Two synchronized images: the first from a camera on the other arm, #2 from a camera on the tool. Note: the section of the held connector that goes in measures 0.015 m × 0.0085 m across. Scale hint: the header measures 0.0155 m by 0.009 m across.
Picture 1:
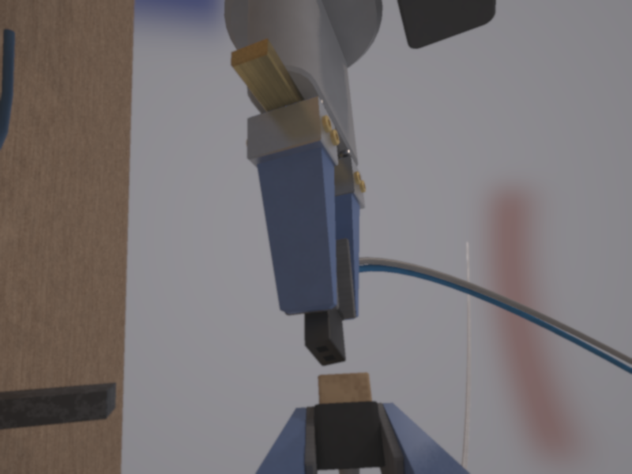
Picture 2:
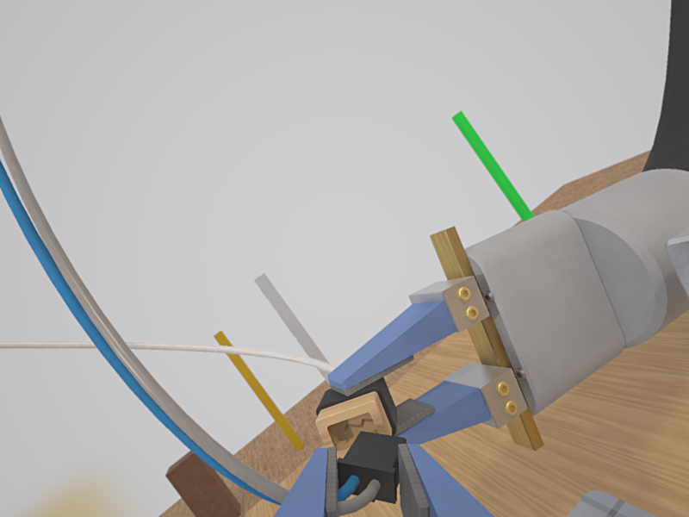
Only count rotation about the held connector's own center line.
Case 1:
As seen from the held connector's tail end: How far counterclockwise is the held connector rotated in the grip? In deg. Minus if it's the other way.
2
